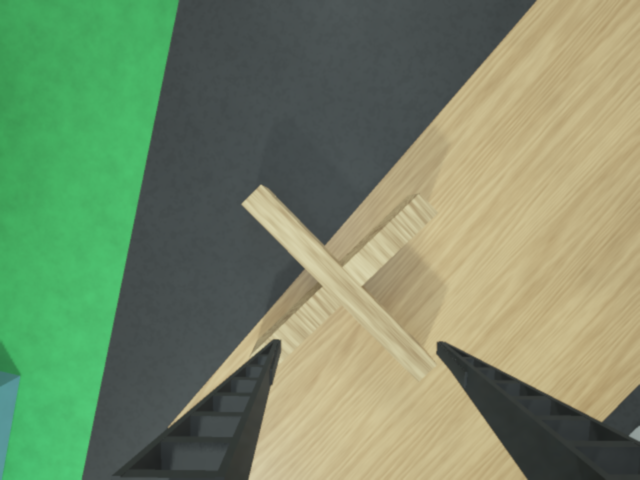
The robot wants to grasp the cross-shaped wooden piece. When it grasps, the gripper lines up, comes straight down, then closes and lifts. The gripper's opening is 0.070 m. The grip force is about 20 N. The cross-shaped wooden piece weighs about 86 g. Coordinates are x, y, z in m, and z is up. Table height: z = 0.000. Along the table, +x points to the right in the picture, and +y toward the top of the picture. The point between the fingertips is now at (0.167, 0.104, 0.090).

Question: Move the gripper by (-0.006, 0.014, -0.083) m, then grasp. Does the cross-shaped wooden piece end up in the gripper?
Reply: Yes.
